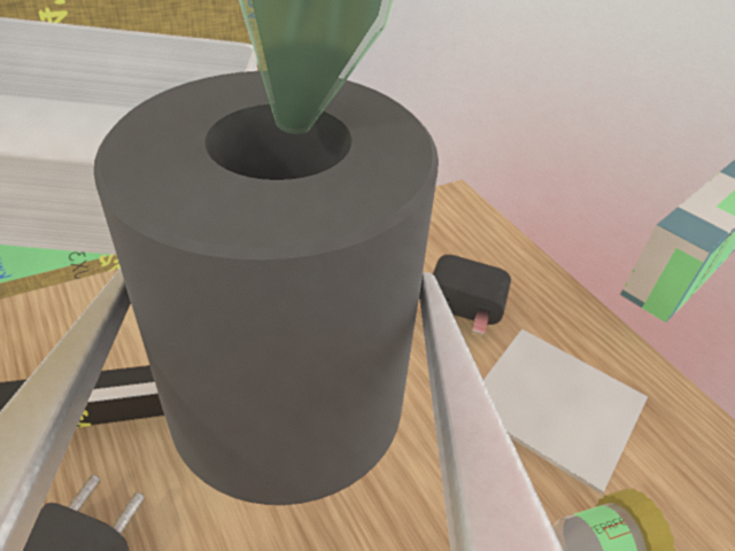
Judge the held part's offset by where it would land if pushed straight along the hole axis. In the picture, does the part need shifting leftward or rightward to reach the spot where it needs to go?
It needs shifting leftward.
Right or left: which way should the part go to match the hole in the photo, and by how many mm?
Left, 3 mm
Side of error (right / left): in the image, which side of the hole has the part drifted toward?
Right
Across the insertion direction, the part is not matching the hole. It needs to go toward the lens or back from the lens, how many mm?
Toward the lens, 3 mm.
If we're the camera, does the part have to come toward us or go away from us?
toward us
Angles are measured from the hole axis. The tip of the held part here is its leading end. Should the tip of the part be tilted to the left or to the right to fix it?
The tip should be tilted to the right.
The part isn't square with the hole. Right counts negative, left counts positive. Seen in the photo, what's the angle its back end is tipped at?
-11°
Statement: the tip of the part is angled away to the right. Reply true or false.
false
